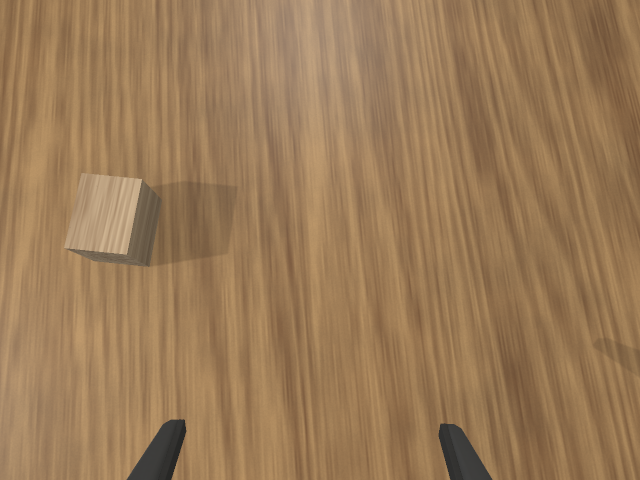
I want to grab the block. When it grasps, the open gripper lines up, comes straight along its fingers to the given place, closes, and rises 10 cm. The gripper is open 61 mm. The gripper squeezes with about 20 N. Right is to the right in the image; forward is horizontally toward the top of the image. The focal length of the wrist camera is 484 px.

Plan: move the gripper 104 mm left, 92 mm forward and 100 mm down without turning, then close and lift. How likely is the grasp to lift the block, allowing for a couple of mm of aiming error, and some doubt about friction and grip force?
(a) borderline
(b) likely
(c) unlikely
b
